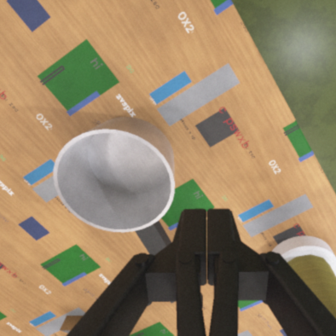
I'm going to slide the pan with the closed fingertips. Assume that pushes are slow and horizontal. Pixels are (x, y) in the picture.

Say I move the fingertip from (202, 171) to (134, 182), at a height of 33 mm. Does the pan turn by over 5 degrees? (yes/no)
no
